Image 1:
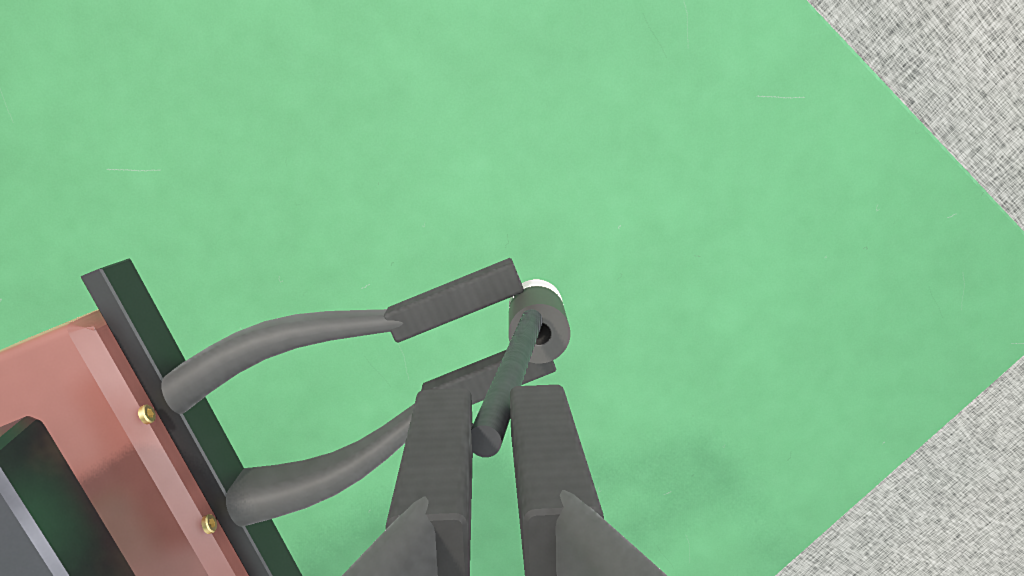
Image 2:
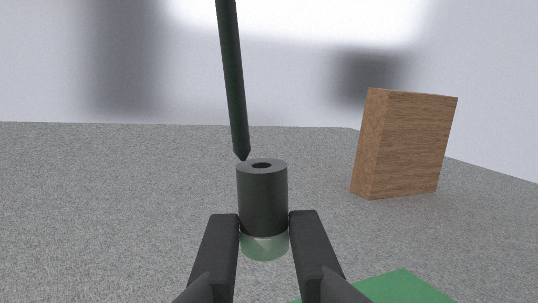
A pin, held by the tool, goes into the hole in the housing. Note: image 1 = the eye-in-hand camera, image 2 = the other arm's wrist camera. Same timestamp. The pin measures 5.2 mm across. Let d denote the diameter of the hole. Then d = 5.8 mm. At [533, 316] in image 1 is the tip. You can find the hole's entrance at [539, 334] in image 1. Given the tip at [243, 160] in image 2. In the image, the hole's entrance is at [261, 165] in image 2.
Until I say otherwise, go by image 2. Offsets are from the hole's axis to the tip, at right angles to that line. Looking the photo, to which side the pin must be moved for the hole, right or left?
Right
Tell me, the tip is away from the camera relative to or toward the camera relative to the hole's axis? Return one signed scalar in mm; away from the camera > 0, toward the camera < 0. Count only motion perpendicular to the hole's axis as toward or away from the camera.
0.5
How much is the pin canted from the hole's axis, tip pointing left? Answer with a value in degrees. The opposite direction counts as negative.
-3
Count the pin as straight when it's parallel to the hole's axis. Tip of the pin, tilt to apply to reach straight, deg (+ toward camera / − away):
7°
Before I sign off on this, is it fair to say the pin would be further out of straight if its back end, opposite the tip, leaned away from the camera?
No
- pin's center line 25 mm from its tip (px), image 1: [520, 349]
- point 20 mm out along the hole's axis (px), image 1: [543, 361]
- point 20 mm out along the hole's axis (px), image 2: [258, 97]
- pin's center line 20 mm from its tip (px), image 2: [235, 93]
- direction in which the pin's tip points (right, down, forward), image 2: [0.08, 0.92, 0.39]
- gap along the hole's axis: 1.7 mm
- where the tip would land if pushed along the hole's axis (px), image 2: [243, 165]
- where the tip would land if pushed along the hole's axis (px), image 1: [533, 314]
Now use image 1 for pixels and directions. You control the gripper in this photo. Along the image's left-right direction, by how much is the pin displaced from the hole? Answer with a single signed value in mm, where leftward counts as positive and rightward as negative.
+1.0 mm
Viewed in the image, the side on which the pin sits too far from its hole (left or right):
Left
